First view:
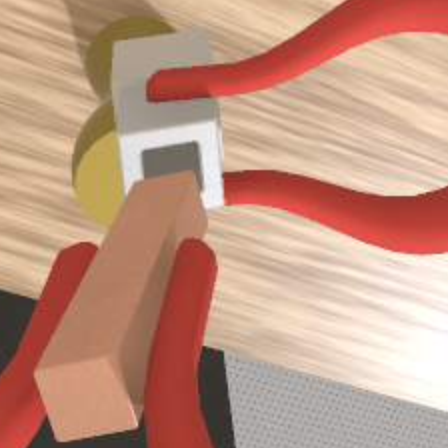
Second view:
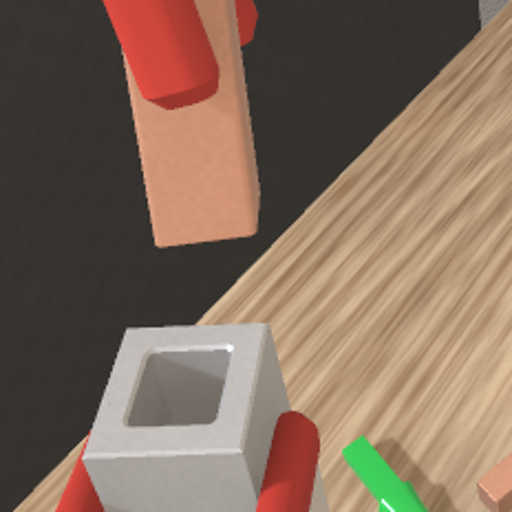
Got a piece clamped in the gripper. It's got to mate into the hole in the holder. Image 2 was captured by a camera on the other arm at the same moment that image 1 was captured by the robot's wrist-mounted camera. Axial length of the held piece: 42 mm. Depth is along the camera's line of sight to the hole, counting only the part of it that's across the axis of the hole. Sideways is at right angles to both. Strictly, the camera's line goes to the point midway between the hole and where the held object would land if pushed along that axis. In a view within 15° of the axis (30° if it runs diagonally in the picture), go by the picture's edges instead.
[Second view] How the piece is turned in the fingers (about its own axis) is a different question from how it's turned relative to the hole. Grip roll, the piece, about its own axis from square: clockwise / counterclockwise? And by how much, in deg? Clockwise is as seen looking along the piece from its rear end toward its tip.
10 degrees counterclockwise

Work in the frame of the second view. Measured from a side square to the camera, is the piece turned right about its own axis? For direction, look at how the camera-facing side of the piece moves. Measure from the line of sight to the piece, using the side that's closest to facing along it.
No

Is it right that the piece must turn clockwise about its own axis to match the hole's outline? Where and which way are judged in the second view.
Yes

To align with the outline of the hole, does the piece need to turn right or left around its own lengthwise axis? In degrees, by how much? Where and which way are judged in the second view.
10 degrees left

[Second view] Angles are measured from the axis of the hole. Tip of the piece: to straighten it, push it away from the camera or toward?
Away

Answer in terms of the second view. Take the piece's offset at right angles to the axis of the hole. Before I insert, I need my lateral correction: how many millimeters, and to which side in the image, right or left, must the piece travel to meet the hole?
8 mm, left

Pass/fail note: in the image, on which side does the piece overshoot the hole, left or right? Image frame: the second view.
Right

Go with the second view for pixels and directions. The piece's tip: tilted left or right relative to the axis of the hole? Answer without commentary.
Left

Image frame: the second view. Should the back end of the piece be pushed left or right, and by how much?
Left, 7°

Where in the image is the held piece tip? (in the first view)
x=171, y=203

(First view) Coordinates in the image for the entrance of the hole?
x=172, y=172

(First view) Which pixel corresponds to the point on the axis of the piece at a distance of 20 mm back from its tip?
x=136, y=282

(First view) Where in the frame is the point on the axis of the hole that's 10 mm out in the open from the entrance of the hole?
x=174, y=199

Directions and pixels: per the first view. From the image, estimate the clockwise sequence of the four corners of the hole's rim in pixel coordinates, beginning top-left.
x=140, y=151, x=197, y=141, x=203, y=192, x=146, y=202

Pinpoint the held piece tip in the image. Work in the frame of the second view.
x=210, y=218

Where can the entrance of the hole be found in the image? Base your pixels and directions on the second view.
x=180, y=384

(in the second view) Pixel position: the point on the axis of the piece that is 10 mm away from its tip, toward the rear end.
x=197, y=133

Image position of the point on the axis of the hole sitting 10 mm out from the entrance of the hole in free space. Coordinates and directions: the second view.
x=161, y=329

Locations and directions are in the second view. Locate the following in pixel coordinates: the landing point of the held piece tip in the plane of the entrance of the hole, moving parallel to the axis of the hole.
x=254, y=380

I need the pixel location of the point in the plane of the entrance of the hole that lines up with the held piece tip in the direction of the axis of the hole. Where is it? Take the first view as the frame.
x=166, y=128

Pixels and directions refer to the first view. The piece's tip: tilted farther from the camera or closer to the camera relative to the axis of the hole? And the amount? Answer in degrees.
0 degrees
